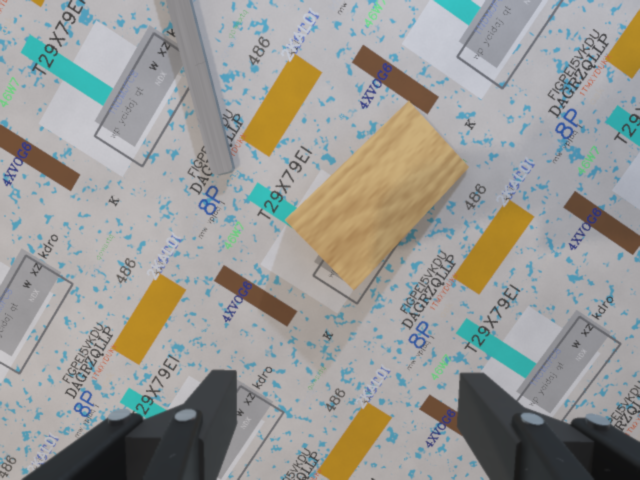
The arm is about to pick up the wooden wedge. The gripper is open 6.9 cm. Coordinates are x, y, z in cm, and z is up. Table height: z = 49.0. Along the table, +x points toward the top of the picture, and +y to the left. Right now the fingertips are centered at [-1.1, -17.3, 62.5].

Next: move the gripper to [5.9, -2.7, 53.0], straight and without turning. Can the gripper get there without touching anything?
Yes

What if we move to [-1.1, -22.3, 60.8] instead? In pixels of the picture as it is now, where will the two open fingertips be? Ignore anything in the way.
[385, 372] and [578, 374]

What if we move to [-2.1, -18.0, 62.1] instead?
[260, 420] and [472, 423]
